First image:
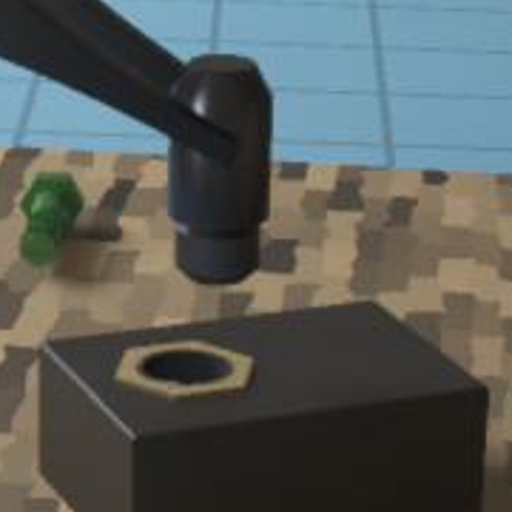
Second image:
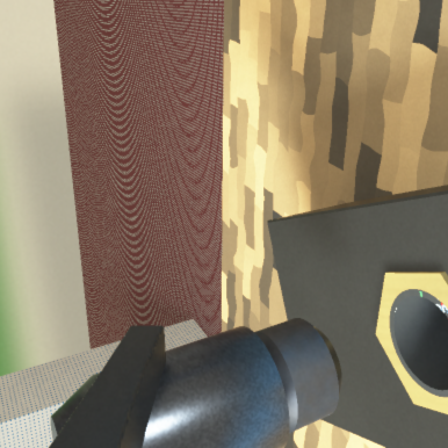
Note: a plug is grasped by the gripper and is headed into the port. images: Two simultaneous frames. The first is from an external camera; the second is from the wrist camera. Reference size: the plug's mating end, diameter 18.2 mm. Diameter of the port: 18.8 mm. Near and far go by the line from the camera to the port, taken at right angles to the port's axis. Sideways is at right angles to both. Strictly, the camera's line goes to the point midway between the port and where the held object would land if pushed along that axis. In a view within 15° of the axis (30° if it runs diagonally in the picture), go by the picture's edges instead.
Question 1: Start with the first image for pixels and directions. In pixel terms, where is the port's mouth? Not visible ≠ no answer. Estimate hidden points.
(184, 367)
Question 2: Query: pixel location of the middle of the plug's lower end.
(216, 276)
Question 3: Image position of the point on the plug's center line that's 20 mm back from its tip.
(219, 187)
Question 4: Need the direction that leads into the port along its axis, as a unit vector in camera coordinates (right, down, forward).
[-0.05, 0.93, 0.36]
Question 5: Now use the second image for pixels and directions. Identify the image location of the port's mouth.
(426, 342)
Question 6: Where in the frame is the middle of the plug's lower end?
(321, 361)
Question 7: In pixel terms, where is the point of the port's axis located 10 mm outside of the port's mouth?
(388, 358)
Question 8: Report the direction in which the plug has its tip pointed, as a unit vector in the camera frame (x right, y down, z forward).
[0.86, -0.16, 0.49]
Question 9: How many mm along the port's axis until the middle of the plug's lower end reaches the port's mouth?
21.0 mm
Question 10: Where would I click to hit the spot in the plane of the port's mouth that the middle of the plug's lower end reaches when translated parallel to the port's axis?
(403, 329)
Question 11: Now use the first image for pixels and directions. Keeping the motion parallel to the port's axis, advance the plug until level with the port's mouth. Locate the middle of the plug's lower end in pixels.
(214, 367)
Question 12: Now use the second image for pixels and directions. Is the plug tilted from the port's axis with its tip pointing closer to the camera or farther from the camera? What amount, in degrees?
0 deg
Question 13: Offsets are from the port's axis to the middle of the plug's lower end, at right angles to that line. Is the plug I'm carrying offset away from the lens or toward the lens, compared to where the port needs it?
It's offset away from the lens.
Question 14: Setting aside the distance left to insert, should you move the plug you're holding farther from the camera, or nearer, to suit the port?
Nearer
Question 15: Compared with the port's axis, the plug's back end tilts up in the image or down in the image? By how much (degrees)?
0 deg
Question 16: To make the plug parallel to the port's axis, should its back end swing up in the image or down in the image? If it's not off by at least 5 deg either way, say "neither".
neither
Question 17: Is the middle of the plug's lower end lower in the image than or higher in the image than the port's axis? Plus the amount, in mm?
3.9 mm higher
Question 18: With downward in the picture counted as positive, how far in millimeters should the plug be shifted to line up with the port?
+3.9 mm
